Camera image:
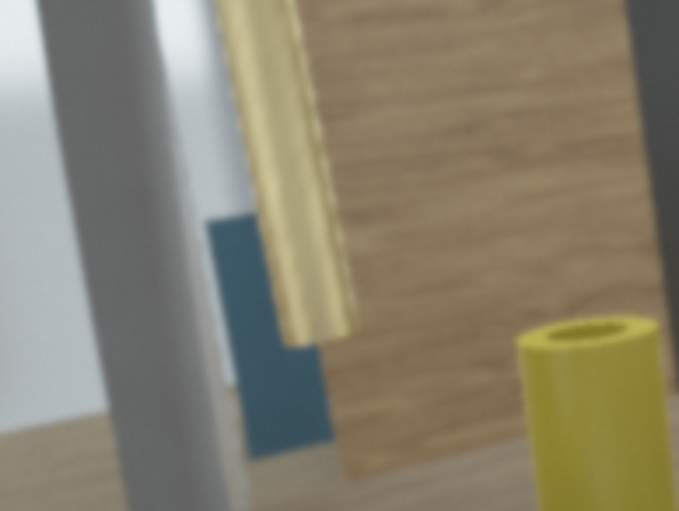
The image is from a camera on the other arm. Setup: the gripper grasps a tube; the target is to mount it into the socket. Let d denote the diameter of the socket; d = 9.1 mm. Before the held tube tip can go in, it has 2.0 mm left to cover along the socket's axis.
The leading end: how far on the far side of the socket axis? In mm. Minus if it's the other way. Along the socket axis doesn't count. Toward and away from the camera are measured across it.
11.0

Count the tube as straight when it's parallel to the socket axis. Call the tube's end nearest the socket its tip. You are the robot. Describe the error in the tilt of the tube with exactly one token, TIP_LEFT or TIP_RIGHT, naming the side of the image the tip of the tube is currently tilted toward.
TIP_RIGHT

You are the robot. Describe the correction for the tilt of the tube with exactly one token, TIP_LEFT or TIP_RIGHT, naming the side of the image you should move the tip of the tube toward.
TIP_LEFT

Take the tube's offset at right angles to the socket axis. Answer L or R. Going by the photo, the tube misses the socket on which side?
L

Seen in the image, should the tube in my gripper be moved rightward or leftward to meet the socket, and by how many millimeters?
Rightward, 28.9 mm

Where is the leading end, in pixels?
(322, 336)

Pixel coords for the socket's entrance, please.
(587, 331)

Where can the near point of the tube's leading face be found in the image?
(317, 342)

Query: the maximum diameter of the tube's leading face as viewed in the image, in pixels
76 px

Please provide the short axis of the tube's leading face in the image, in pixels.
8 px

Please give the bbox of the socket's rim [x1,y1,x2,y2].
[545, 322, 629, 341]

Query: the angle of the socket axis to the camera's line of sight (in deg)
80°

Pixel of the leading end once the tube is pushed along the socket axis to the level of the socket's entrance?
(325, 353)

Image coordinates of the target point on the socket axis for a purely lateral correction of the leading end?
(584, 313)
